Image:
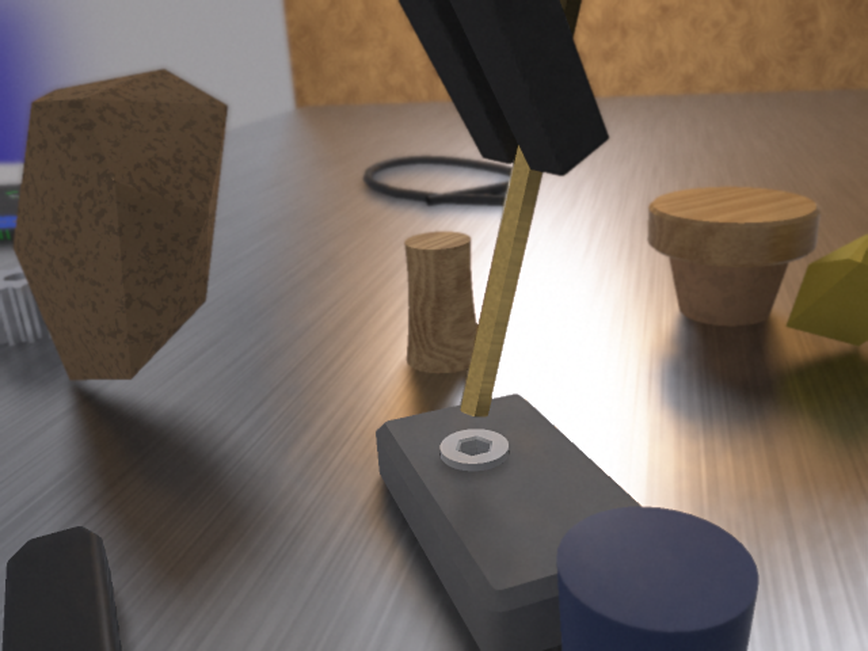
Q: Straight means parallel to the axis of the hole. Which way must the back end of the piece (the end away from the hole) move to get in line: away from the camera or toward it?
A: Toward it
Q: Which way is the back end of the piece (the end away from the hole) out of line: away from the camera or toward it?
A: Away from the camera
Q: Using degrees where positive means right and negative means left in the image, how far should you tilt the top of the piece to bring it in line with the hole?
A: -15°
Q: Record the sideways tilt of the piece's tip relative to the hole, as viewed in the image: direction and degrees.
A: Left, 15°
